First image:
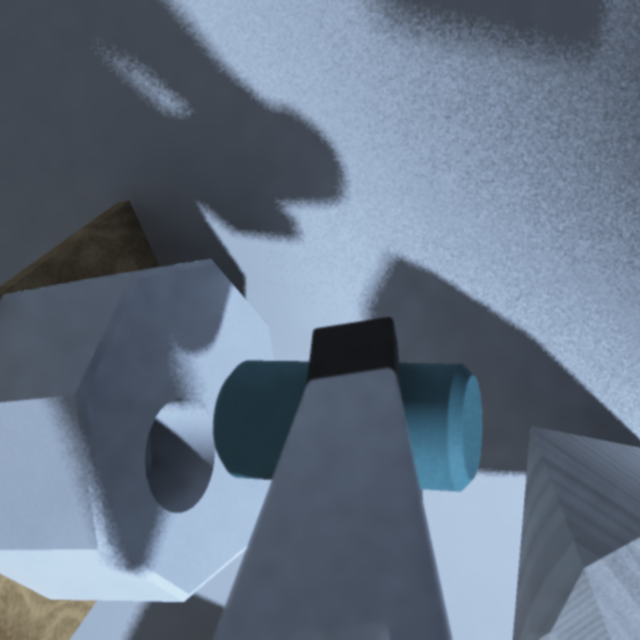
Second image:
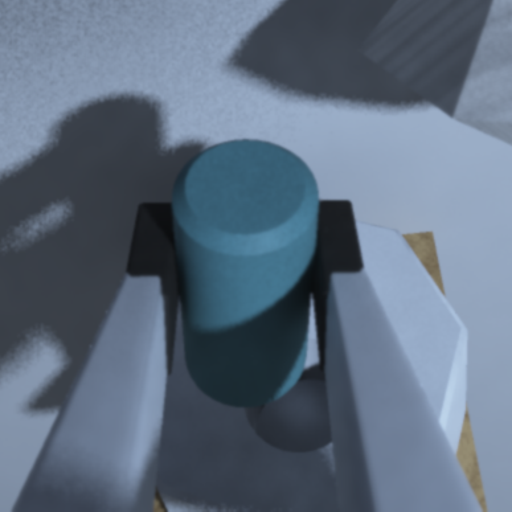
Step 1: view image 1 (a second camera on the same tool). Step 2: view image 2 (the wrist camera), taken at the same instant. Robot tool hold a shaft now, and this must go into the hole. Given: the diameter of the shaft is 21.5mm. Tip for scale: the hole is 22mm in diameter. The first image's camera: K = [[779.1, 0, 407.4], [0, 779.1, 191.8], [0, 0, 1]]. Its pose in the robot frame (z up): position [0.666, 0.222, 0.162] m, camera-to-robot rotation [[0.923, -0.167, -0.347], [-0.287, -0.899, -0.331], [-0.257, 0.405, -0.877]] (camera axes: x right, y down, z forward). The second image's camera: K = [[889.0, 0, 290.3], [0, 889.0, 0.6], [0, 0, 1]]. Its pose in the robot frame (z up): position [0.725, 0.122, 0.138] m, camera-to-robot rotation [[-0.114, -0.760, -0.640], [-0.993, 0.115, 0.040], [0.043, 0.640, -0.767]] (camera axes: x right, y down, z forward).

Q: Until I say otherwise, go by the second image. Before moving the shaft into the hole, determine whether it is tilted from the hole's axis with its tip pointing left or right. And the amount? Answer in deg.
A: Left, 8°

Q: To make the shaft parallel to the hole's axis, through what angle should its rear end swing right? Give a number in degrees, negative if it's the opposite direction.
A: -8

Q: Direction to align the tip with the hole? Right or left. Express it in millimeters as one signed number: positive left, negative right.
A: -8

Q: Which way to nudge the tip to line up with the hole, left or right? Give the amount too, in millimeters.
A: Right, 8 mm
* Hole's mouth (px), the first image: [182, 454]
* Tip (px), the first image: [236, 417]
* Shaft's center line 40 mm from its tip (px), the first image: [440, 425]
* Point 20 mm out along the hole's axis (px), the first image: [267, 449]
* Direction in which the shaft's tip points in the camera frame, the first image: [-0.96, 0.04, 0.28]
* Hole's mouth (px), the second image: [300, 392]
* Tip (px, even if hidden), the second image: [246, 353]
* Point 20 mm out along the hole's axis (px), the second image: [288, 337]
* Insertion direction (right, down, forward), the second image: [0.11, 0.76, 0.64]
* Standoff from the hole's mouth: 16 mm
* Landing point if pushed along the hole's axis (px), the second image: [258, 397]
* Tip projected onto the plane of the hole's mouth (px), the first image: [166, 423]

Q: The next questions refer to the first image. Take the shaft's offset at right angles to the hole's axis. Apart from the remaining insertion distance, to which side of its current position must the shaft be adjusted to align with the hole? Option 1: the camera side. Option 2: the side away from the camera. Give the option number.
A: 2
